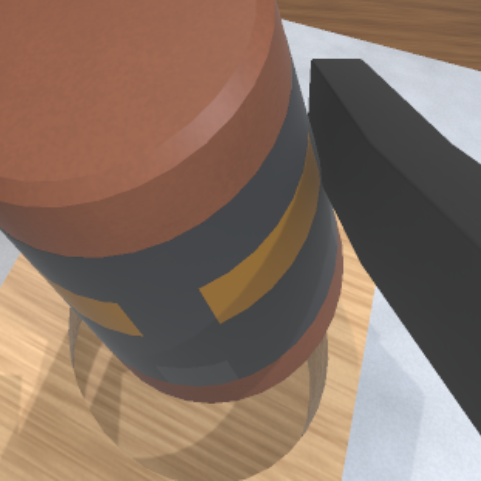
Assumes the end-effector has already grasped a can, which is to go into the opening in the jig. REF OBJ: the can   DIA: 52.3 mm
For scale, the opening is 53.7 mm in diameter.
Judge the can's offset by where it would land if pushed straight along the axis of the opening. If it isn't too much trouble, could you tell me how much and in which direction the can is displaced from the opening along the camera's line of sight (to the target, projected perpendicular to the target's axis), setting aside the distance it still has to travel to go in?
8.0 mm away from the camera

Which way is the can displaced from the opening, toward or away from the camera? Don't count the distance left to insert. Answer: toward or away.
away

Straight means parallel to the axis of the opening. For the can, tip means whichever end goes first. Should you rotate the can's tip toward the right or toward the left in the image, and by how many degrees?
Toward the left, 18°

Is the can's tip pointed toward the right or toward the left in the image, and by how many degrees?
Toward the right, 18°

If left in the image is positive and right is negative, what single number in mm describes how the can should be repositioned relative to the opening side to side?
+1.0 mm

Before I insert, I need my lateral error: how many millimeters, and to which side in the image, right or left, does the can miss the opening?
1.0 mm, right

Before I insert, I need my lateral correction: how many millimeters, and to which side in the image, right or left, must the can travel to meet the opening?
1.0 mm, left
